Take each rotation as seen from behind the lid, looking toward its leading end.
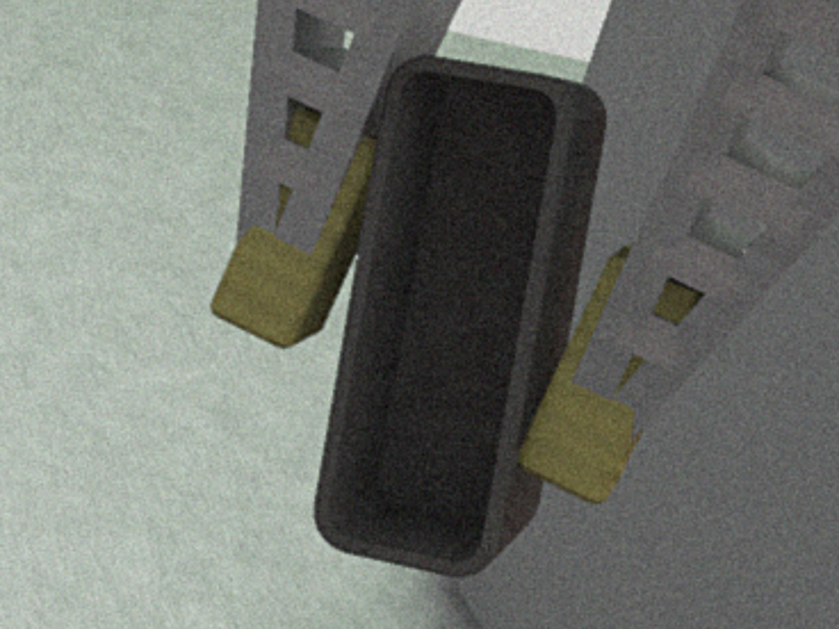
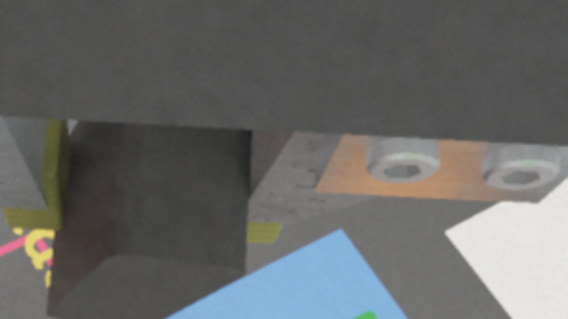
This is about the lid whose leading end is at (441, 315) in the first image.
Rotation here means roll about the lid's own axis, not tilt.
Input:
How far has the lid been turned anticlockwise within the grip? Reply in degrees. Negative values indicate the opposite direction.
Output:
-15.0

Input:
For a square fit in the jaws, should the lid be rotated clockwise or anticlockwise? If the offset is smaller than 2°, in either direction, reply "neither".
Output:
Anticlockwise

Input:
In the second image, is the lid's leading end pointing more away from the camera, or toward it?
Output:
Away
